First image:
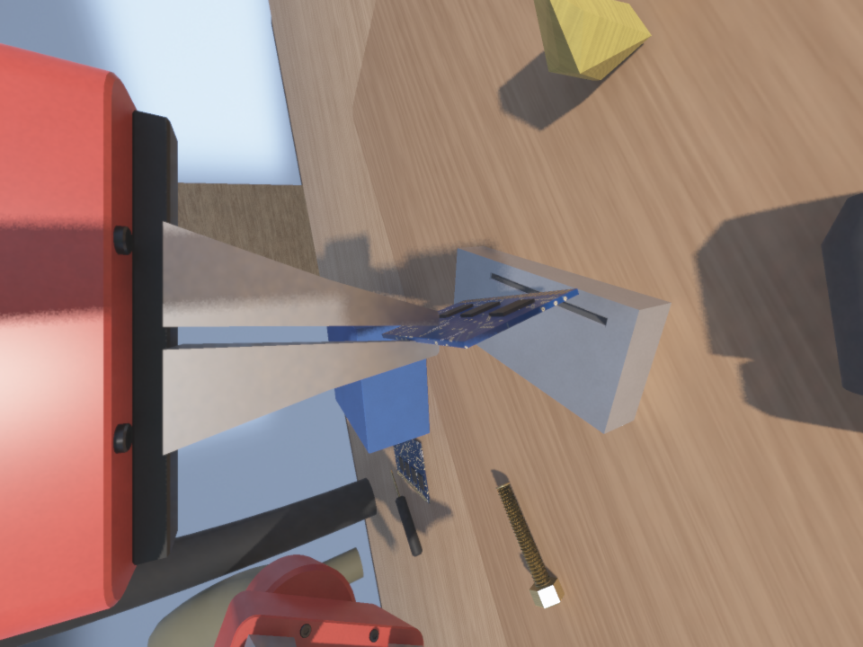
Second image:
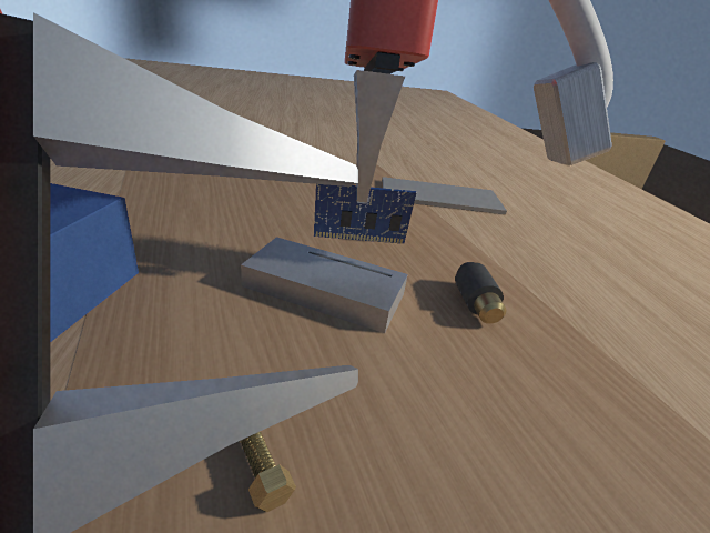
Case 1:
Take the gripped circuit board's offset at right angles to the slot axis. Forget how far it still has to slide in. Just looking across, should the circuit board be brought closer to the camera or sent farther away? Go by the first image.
farther away
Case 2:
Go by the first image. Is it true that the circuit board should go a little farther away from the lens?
Yes
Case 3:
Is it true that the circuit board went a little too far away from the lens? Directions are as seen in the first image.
No
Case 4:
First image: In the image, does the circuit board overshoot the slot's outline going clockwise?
No.
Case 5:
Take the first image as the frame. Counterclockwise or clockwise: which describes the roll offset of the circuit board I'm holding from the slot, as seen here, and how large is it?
Counterclockwise, 21°.
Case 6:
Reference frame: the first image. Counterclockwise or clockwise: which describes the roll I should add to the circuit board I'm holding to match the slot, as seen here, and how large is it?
Clockwise, 21°.
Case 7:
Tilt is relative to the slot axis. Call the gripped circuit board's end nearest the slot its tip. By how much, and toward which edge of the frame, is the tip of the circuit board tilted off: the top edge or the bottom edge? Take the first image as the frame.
12° toward the top edge
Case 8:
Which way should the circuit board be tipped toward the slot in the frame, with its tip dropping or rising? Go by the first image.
dropping
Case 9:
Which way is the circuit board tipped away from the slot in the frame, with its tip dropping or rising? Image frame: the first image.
rising
